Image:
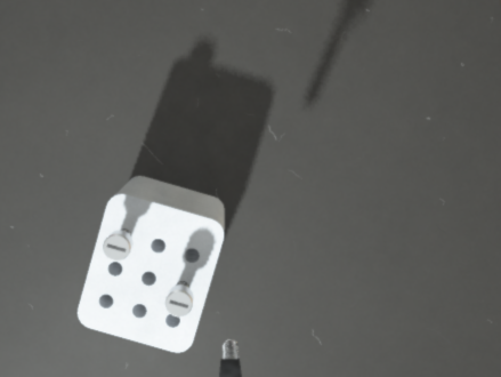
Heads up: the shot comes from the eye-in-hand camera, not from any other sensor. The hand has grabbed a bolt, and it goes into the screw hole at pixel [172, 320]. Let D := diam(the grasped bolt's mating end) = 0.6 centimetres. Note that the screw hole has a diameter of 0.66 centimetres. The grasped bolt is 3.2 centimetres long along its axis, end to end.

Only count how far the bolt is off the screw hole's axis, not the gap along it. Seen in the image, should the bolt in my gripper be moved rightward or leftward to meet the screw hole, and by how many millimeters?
Leftward, 25 mm
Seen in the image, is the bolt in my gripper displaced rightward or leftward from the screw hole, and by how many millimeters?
Rightward, 25 mm
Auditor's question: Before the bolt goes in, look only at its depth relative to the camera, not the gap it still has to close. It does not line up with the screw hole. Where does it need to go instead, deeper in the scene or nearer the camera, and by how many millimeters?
Deeper in the scene, 4 mm
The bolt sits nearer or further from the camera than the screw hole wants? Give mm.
Nearer, 4 mm.
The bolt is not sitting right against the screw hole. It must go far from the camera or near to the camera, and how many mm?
Far from the camera, by 4 mm.
